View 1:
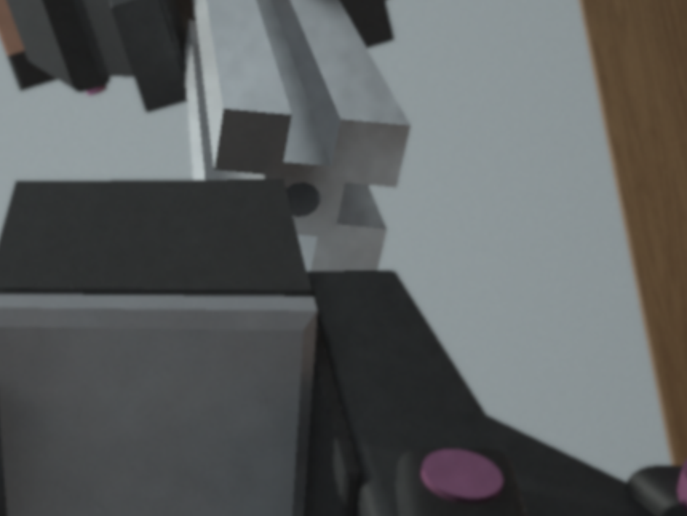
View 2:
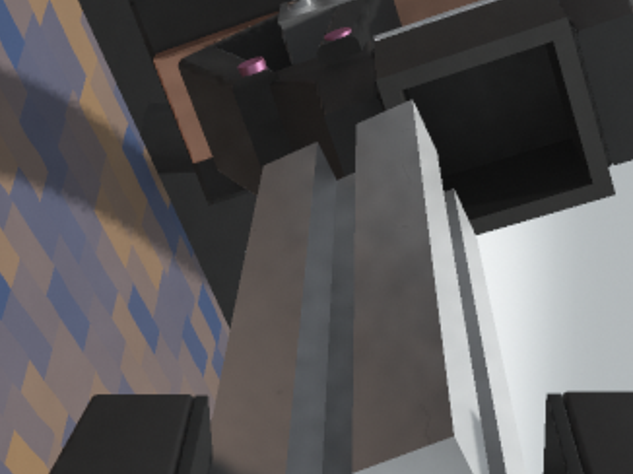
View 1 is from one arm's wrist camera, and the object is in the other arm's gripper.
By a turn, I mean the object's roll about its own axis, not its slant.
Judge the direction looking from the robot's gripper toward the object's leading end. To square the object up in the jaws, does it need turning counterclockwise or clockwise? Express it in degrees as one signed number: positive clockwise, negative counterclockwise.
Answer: +23

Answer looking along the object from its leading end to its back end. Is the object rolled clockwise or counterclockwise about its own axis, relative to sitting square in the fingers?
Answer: clockwise
